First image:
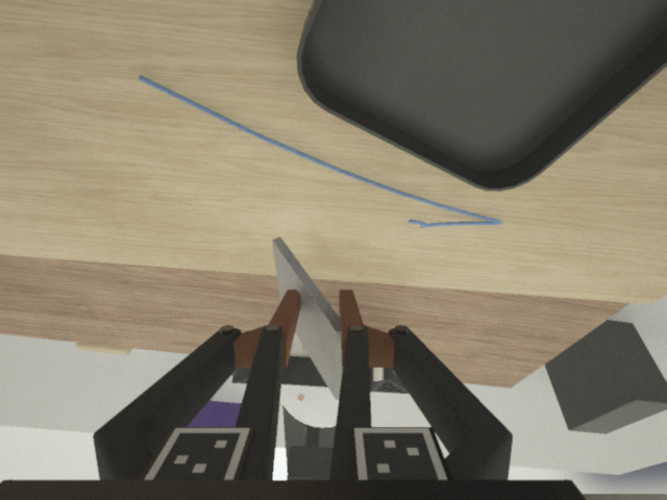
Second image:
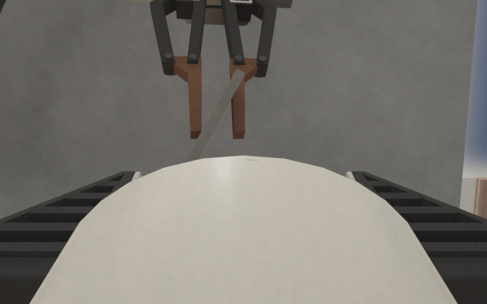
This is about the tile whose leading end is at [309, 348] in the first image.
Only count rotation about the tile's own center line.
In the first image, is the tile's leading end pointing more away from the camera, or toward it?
away

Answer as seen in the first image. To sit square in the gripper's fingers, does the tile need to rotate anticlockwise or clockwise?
clockwise

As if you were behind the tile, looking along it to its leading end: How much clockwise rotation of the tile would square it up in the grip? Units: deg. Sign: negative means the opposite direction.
29
